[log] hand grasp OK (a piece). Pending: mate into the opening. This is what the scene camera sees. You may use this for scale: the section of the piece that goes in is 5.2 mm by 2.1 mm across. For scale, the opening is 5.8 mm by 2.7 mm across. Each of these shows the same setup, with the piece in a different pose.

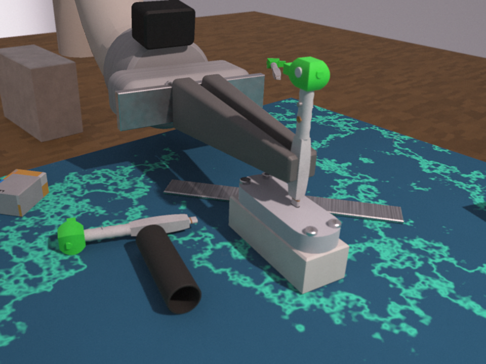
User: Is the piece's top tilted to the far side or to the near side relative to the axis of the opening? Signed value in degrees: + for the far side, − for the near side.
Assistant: 0
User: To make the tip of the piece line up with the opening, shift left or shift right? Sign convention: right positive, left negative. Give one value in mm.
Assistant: 0.0
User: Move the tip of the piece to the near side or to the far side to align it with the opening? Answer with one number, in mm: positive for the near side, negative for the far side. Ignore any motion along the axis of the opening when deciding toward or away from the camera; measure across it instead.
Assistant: 0.0
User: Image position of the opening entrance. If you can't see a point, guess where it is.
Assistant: (295, 205)
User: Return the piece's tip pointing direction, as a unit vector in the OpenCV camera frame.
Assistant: [-0.04, 0.89, 0.45]

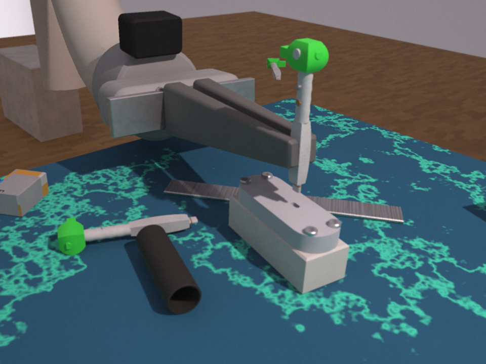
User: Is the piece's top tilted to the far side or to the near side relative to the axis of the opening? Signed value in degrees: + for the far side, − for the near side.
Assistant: 0
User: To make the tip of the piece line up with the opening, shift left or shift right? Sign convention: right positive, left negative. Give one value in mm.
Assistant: 0.1
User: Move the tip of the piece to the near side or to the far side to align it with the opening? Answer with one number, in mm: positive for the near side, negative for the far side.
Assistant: -0.1
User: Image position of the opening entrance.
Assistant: (295, 205)
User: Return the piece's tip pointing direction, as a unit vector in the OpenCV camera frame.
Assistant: [-0.02, 0.89, 0.45]

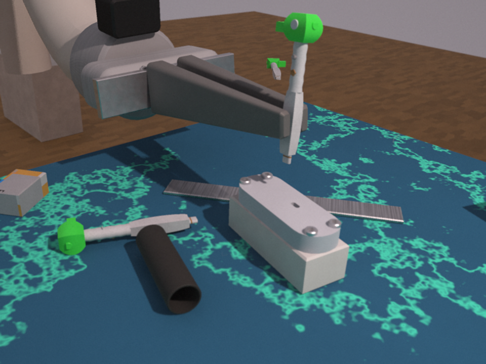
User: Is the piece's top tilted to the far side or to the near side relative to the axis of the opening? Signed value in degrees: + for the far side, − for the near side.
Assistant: 8
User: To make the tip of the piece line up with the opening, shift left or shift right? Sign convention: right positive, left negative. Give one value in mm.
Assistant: 6.5
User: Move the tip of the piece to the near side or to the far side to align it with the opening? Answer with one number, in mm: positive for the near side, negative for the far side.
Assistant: 14.4
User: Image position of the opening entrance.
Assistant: (295, 205)
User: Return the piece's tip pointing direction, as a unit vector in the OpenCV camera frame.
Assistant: [-0.09, 0.94, 0.34]

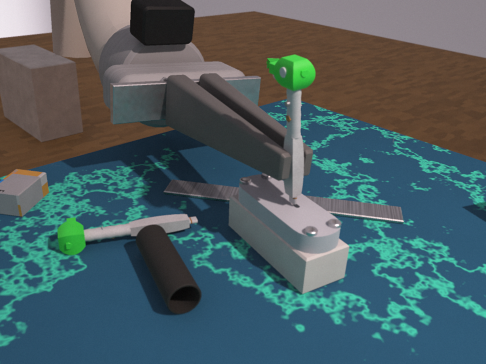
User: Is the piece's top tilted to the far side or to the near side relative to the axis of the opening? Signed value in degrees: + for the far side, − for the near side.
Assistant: -4
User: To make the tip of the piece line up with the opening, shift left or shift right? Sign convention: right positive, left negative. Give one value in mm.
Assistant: 1.3
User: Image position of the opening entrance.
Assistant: (295, 205)
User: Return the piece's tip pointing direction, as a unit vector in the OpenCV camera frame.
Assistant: [0.04, 0.87, 0.50]

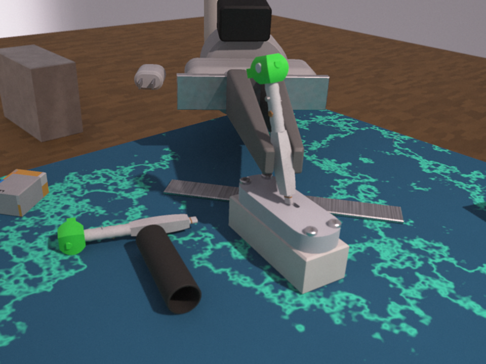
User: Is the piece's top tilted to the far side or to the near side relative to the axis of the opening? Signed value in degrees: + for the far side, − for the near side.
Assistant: 12
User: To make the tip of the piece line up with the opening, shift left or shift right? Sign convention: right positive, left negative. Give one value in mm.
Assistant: 3.2
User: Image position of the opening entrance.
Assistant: (295, 205)
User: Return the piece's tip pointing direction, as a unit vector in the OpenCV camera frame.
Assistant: [0.16, 0.96, 0.23]

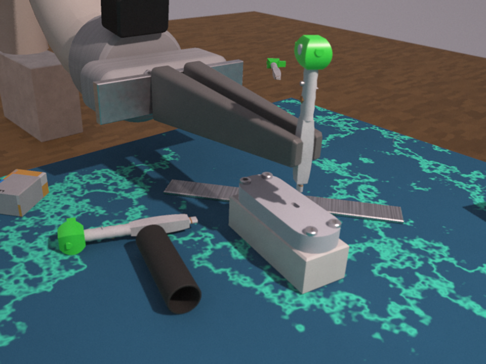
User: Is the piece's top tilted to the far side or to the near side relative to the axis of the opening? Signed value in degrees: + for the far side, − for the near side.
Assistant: 1
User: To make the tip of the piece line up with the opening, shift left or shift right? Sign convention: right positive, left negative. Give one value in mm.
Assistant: -1.2
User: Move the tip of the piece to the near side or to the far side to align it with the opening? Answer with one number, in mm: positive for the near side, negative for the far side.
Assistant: -2.9
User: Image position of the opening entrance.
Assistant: (295, 205)
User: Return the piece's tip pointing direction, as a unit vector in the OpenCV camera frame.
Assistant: [-0.04, 0.89, 0.44]

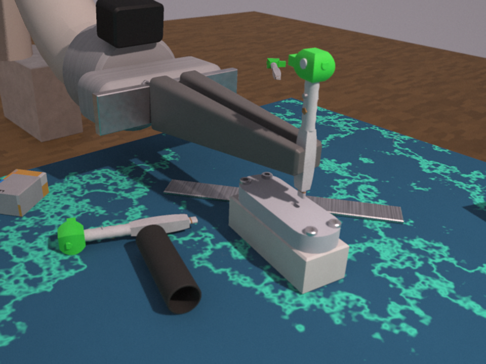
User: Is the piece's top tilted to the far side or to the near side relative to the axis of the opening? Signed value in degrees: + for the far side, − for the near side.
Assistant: -1
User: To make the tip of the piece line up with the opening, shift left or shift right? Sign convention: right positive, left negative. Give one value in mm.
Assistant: -2.5
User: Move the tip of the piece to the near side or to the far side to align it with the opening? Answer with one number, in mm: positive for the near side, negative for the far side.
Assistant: 2.4
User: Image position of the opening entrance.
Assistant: (295, 205)
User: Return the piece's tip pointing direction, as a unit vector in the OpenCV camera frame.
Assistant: [-0.03, 0.88, 0.47]

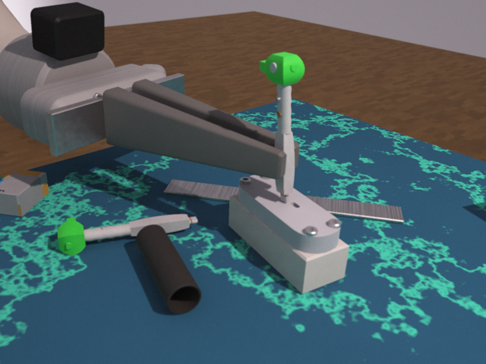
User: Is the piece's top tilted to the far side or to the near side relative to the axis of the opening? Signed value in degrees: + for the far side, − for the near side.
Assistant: 1
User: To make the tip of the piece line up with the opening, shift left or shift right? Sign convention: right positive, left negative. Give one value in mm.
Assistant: 5.6
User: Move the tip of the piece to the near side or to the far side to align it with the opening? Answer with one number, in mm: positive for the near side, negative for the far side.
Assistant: 2.2
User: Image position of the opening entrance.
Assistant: (295, 205)
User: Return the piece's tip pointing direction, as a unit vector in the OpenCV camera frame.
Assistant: [0.04, 0.91, 0.42]
